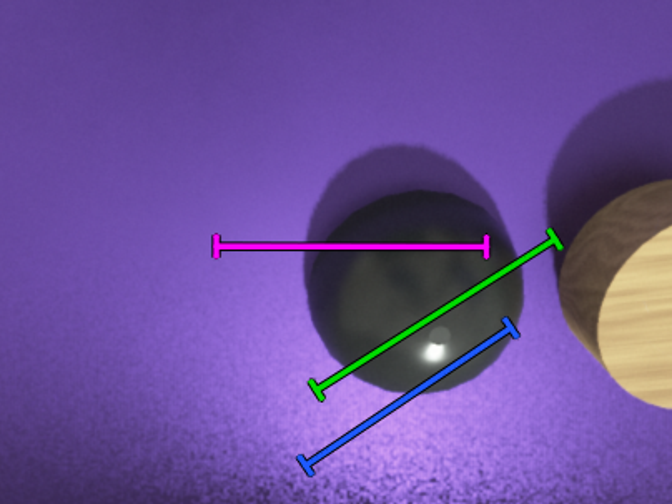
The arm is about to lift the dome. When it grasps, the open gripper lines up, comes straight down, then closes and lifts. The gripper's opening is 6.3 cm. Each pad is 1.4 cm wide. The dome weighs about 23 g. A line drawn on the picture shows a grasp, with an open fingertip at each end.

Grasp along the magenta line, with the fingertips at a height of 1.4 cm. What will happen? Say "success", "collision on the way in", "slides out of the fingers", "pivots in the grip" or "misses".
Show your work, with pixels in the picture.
Open fingertips: (216, 246) and (486, 246)
Way in: a finger hits the dome at (494, 285).
Answer: collision on the way in
